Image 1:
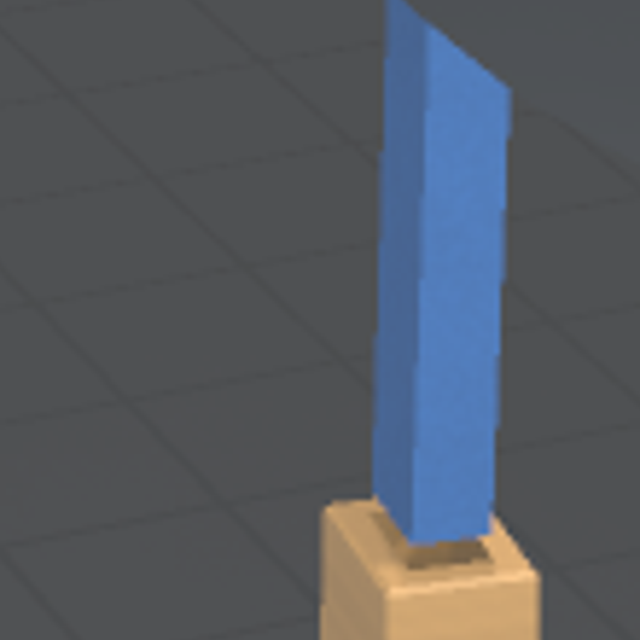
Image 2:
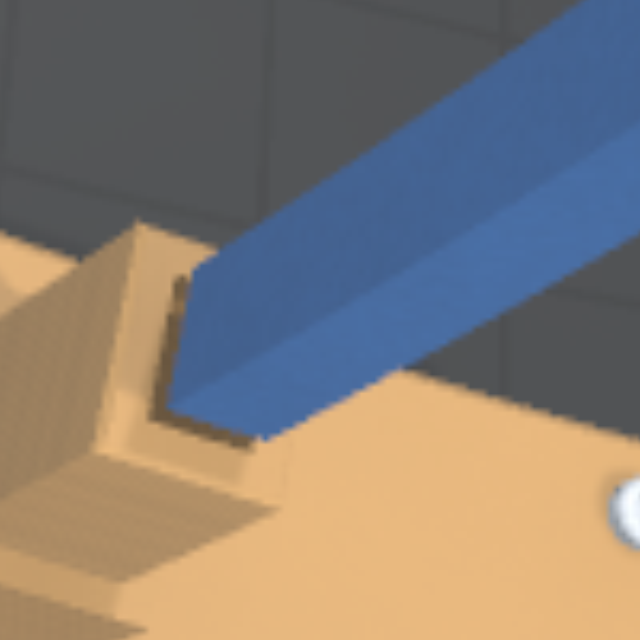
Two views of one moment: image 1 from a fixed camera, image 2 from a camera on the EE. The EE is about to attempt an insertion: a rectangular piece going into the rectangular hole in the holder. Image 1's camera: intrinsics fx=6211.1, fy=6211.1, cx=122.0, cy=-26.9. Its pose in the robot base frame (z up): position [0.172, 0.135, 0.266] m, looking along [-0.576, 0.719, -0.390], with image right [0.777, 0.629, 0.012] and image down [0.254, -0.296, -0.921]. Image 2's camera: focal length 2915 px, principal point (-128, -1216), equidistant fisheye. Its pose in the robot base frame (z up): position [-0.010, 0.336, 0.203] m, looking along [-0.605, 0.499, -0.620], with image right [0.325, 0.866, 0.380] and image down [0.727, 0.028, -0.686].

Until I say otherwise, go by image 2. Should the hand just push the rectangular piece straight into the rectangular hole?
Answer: Yes. It's lined up and straight, so push it straight in.
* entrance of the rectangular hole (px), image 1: (431, 536)
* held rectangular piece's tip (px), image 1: (431, 512)
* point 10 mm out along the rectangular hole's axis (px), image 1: (436, 391)
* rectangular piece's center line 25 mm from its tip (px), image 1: (444, 142)
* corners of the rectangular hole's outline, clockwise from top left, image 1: (368, 513), (452, 502), (494, 559), (409, 571)
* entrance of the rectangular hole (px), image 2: (213, 363)
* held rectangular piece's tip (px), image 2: (229, 354)
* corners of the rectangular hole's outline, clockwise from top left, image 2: (175, 273), (277, 308), (252, 453), (147, 420)
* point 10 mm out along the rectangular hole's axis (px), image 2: (321, 299)
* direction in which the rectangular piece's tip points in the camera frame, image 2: [-0.38, 0.69, 0.62]
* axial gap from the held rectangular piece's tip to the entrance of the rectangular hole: 1.7 mm
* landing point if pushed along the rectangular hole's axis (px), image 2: (212, 364)
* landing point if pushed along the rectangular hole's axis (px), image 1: (430, 537)
